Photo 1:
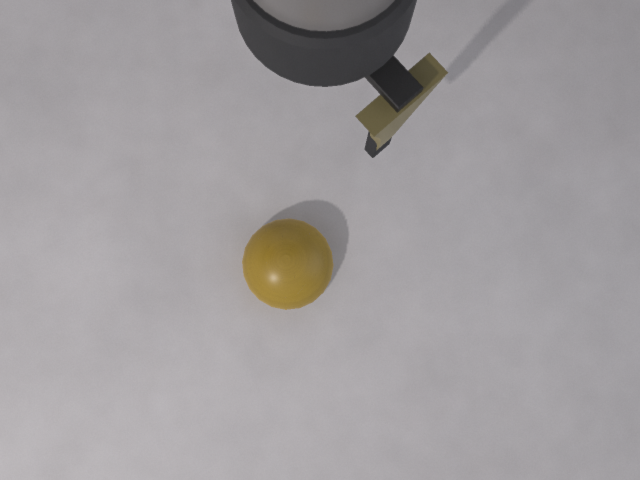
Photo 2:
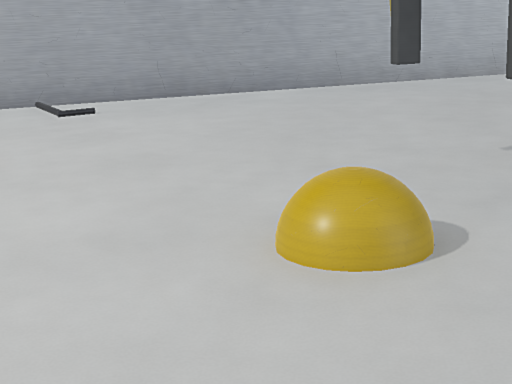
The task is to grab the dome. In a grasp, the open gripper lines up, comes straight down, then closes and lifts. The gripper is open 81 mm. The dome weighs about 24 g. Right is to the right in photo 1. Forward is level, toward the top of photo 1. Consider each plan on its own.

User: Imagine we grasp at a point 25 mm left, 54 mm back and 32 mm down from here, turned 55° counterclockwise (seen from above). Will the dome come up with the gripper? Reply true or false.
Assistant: false

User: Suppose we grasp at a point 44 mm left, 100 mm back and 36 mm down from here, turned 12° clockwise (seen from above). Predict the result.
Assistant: It slips out as the fingers close.

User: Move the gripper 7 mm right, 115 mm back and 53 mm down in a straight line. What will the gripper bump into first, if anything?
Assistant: The dome

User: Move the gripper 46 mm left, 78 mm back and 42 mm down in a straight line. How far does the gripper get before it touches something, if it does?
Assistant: About 67 mm
